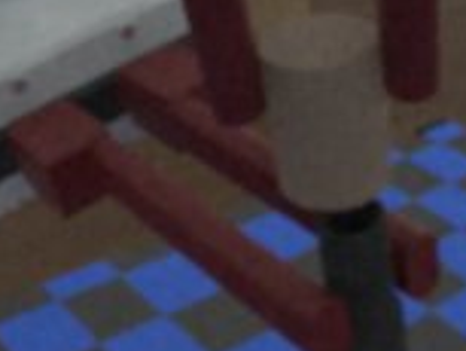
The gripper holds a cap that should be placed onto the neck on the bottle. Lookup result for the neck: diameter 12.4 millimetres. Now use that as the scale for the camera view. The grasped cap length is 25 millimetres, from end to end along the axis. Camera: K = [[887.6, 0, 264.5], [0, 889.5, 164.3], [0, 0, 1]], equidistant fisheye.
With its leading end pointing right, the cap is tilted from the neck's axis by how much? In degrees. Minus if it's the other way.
0
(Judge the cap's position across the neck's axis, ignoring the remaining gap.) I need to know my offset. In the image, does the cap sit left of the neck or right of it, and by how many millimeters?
Left of it, 1.6 mm
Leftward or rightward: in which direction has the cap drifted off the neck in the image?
Leftward
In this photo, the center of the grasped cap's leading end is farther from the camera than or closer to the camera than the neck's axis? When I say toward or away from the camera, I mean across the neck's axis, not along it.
closer
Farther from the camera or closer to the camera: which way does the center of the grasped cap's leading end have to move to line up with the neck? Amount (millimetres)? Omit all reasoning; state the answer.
farther, 1.8 mm
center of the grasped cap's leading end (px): [335, 176]
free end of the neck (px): [350, 214]
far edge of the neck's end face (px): [347, 191]
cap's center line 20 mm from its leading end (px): [321, 67]
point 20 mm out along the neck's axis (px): [338, 118]
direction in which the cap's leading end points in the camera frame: [0.15, 0.82, 0.56]
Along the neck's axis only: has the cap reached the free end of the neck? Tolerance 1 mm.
no
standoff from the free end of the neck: 10.0 mm
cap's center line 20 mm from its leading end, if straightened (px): [321, 71]
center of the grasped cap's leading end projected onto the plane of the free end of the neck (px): [341, 222]
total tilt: 3°
